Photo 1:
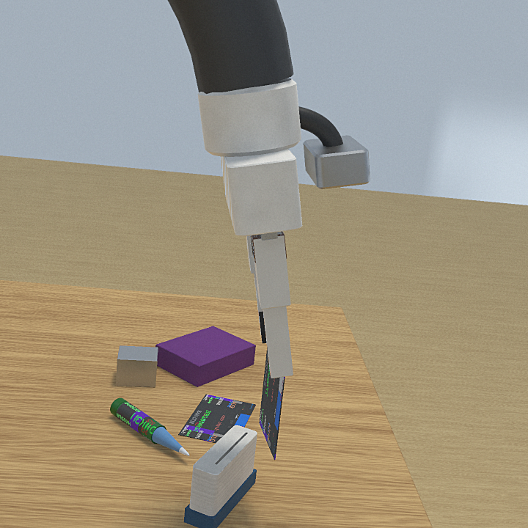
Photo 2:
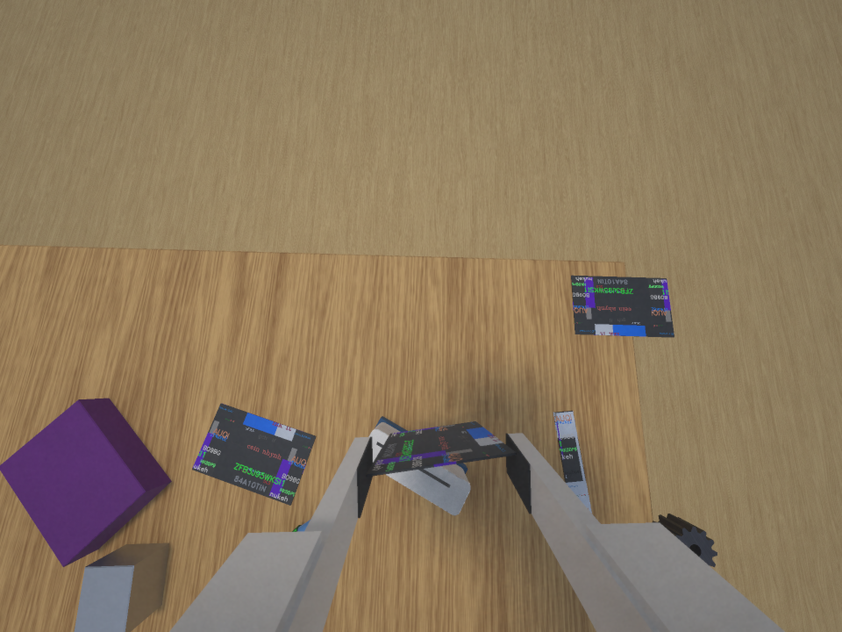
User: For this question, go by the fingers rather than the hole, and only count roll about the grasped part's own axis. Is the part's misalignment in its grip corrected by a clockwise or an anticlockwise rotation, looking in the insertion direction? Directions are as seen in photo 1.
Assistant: Clockwise
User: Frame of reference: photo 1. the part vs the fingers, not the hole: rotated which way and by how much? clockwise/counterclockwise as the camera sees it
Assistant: counterclockwise, 6°
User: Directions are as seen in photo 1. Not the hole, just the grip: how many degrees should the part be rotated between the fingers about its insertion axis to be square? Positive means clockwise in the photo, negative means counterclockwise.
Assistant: 6°
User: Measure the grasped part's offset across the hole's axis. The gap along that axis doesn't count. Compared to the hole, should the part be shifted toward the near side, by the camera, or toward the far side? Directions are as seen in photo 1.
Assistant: Toward the far side, 10.0 mm.
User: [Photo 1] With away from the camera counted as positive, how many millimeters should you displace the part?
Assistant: 10.0 mm
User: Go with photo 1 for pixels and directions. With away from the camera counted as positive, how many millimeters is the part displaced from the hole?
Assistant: -10.0 mm
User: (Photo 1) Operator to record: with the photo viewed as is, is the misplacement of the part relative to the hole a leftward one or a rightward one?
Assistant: Rightward
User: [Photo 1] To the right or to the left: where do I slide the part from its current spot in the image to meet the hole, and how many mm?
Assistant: To the left, 26.4 mm
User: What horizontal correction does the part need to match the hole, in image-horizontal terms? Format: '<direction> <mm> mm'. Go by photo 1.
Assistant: left 26.4 mm
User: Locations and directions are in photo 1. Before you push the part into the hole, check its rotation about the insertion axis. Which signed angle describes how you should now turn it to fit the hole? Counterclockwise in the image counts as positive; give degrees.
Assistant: -37°
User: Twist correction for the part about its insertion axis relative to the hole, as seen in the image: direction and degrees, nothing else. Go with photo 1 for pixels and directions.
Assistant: clockwise 37°
